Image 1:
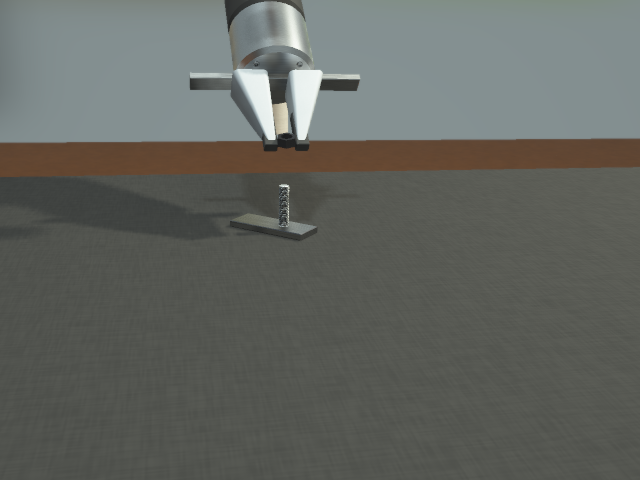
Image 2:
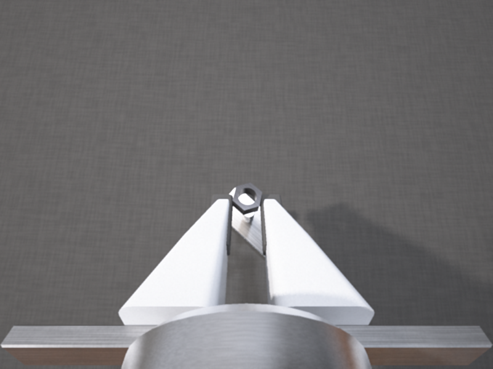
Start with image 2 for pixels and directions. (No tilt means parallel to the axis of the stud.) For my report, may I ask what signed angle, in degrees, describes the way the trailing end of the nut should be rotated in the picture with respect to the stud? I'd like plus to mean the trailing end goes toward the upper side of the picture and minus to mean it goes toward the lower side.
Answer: -13°
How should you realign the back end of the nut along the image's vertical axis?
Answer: Tilt it down
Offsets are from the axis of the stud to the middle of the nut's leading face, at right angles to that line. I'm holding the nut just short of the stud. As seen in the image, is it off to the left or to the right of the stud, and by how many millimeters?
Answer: To the left, 1.3 mm
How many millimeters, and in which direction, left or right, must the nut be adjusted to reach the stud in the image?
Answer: 1.3 mm, right
